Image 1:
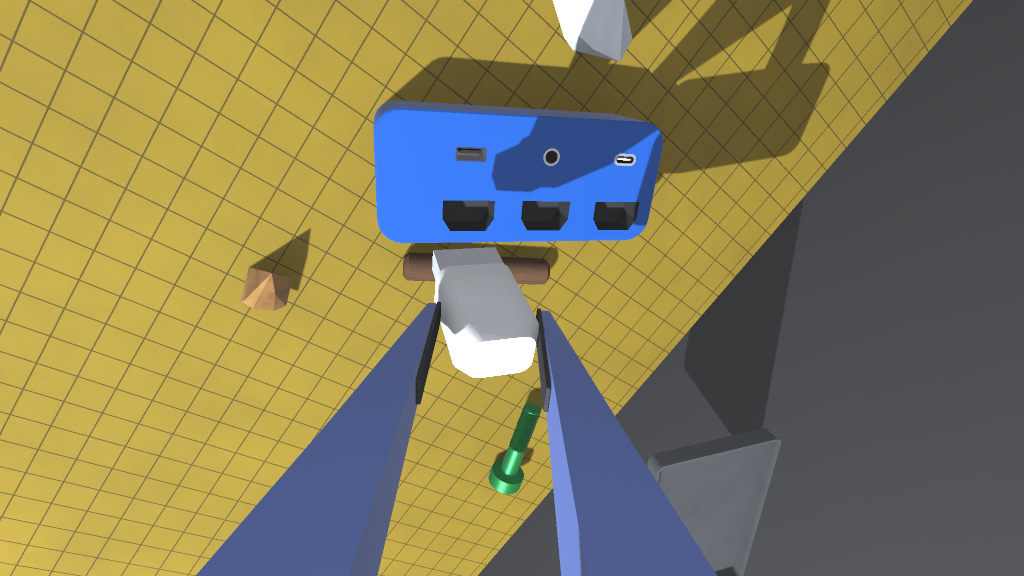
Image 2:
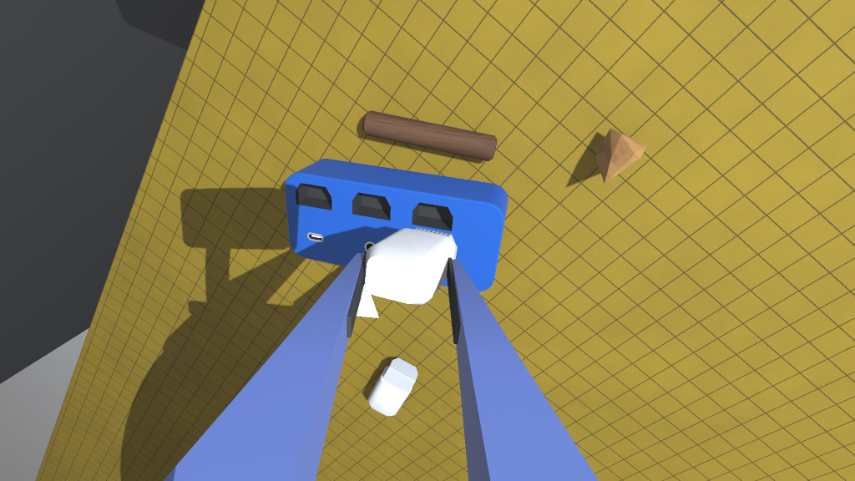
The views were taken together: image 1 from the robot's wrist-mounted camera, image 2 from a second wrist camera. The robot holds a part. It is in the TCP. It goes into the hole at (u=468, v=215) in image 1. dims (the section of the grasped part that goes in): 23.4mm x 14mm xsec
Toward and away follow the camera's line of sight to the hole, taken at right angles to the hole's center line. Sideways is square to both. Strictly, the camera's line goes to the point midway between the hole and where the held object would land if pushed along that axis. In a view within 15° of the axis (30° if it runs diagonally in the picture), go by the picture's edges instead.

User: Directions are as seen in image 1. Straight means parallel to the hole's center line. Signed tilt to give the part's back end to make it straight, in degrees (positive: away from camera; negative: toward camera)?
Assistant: -12°
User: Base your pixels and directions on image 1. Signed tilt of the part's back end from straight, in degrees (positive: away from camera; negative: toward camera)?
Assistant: +12°
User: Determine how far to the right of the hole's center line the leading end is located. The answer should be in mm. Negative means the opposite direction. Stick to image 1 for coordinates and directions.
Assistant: -11.3
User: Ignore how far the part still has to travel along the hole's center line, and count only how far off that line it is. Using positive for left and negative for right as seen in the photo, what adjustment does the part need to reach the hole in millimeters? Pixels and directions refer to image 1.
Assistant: -11.3 mm
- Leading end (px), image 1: (463, 264)
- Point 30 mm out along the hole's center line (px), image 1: (481, 237)
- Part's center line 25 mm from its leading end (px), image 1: (480, 304)
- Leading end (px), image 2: (432, 245)
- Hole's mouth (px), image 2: (432, 216)
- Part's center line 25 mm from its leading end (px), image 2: (415, 259)
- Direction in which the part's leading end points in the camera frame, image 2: [0.28, -0.23, 0.93]
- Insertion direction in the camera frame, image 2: [0.24, -0.42, 0.88]
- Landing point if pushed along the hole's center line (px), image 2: (450, 210)
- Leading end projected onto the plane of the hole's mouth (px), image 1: (446, 227)
